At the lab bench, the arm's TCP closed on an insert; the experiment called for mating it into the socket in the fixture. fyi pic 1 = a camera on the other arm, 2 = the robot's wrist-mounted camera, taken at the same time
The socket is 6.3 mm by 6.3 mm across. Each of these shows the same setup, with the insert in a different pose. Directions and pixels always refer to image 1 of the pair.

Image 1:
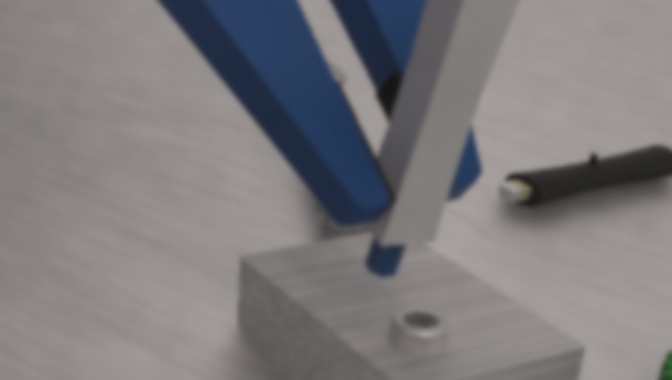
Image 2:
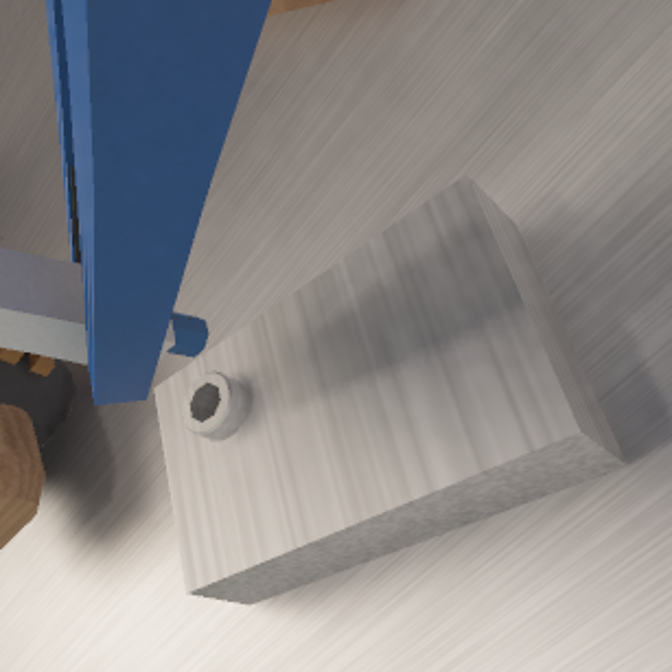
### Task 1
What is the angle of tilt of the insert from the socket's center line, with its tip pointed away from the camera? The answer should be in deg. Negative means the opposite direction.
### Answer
7

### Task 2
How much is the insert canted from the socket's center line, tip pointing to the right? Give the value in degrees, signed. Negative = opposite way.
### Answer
-11

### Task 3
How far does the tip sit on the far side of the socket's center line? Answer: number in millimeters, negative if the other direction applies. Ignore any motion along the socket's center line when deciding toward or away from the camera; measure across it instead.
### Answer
2
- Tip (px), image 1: (380, 268)

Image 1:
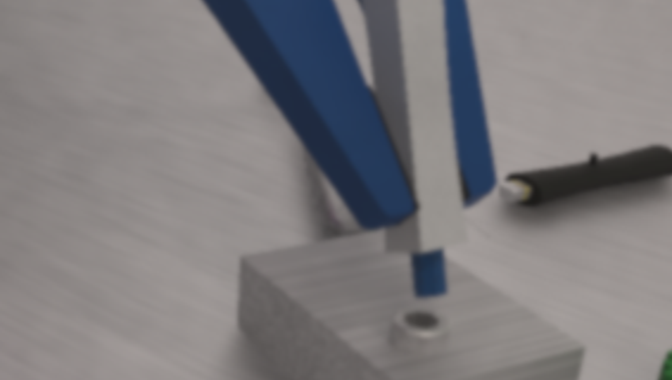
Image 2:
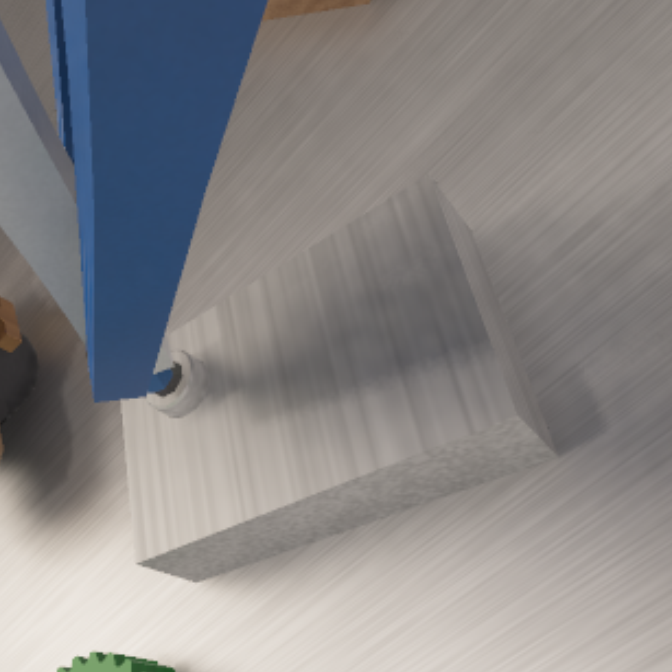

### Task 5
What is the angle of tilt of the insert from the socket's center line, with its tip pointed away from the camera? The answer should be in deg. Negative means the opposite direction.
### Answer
-17

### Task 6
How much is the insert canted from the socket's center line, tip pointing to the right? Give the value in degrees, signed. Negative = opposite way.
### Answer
14

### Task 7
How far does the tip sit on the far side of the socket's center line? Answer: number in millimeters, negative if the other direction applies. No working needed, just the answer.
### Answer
2
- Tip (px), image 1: (431, 295)

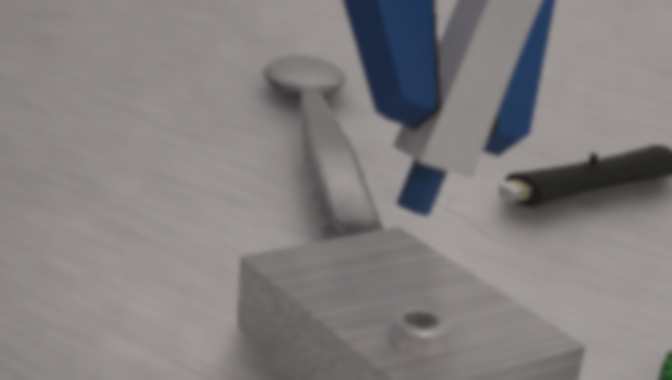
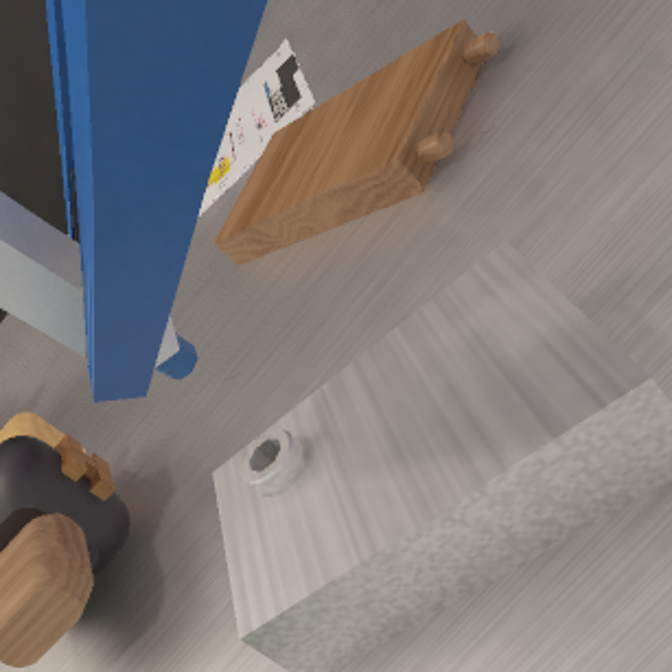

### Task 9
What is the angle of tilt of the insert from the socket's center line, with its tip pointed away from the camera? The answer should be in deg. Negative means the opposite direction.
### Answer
-13

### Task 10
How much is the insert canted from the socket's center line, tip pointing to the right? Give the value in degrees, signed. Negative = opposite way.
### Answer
-15

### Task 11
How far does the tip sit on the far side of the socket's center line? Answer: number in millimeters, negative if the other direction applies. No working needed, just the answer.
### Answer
-1
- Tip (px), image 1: (412, 210)

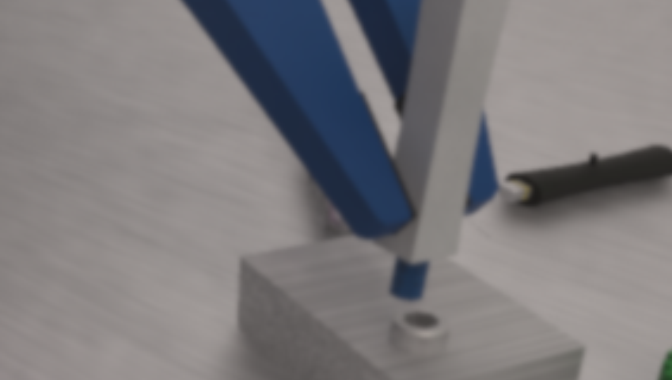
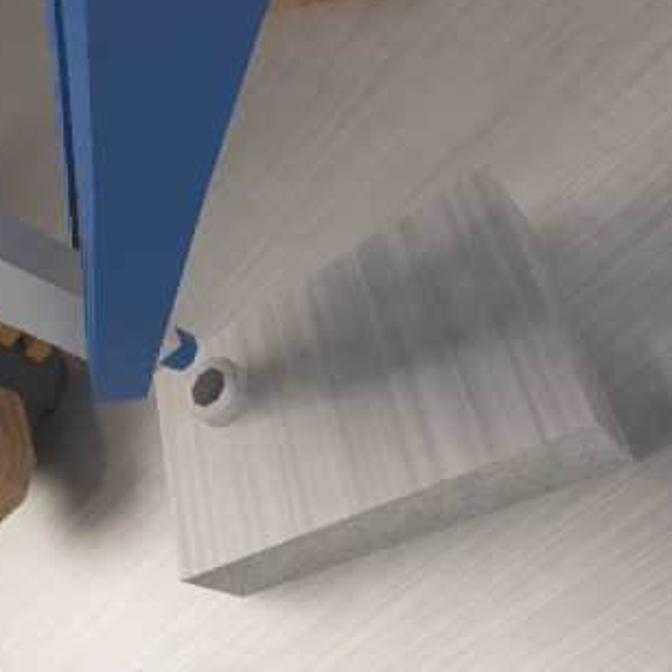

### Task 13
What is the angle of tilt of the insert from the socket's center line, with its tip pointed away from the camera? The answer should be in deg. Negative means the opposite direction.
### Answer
-3

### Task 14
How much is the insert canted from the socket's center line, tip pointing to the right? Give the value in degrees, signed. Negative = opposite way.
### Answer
-4

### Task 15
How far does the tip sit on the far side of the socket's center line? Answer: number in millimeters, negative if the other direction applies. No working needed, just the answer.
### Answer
-2
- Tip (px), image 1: (405, 294)
